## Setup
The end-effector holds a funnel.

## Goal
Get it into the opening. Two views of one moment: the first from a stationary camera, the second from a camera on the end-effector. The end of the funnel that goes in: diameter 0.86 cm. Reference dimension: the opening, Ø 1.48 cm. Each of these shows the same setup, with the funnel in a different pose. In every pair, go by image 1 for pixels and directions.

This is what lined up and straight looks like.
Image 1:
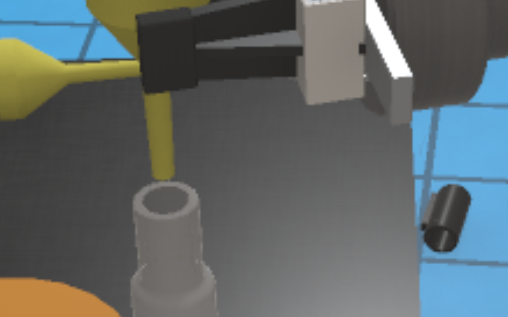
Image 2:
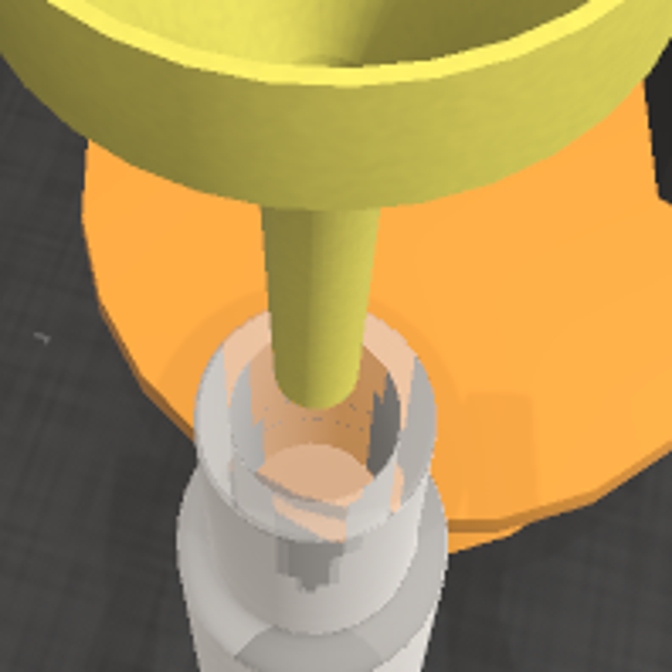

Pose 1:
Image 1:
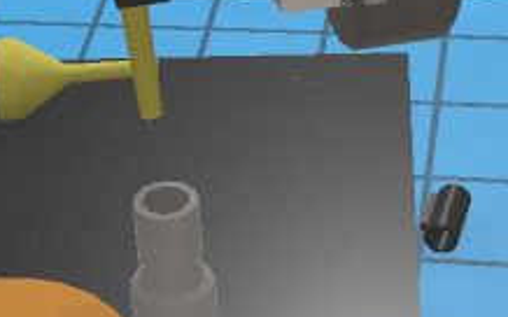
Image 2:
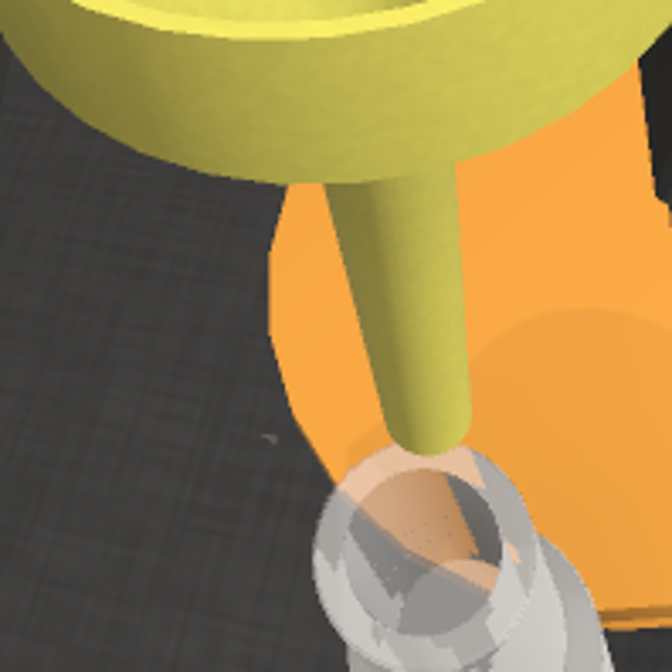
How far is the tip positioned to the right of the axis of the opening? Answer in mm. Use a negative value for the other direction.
-2.1

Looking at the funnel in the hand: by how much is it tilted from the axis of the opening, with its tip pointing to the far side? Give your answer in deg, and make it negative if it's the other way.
-5

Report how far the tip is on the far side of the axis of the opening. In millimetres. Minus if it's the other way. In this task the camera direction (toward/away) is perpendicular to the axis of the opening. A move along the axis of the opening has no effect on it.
+5.1
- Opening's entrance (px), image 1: x=165, y=200
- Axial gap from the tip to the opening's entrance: 29.3 mm

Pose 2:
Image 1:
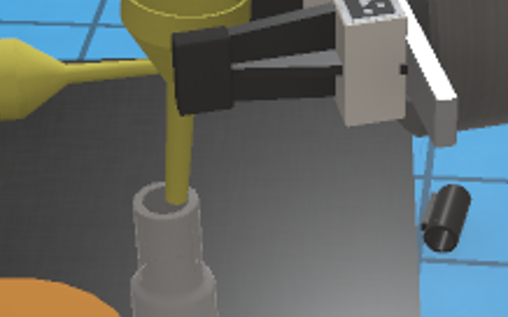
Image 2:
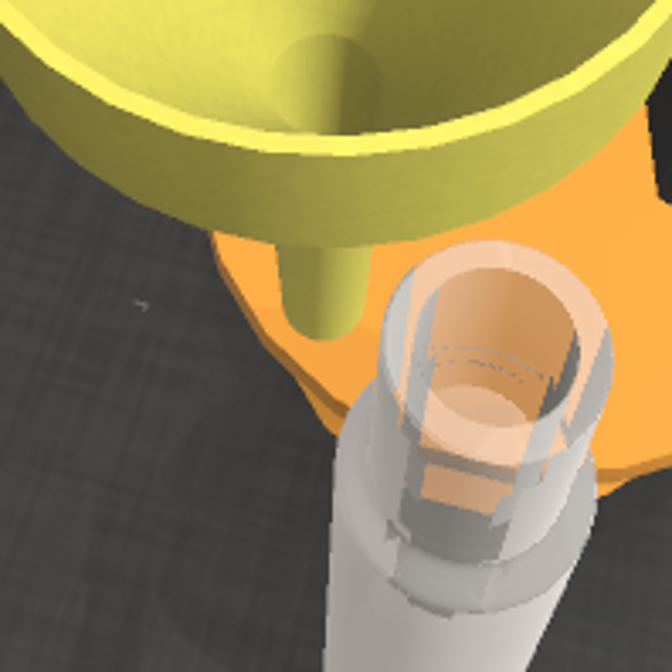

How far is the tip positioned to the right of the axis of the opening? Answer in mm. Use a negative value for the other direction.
+3.3

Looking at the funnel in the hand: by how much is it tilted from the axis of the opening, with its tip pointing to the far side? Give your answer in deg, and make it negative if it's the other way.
0

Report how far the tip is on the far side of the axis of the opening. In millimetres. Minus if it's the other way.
-15.4
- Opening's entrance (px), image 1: x=165, y=200
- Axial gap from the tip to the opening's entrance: 11.7 mm
